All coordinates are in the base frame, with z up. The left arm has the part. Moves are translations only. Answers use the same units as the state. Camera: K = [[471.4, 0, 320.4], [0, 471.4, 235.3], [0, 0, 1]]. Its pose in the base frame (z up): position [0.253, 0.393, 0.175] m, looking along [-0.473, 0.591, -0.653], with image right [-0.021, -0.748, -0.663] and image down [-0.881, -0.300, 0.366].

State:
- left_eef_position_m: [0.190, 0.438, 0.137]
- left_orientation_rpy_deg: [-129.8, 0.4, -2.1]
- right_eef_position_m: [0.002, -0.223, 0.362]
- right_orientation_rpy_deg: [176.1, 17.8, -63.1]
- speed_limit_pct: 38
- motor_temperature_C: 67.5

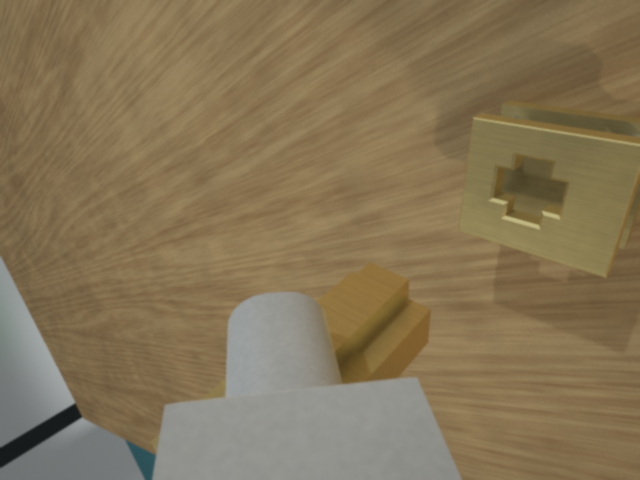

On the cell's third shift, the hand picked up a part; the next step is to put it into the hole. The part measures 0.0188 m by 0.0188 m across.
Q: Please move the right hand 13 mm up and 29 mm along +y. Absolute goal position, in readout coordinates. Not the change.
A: [0.002, -0.194, 0.375]
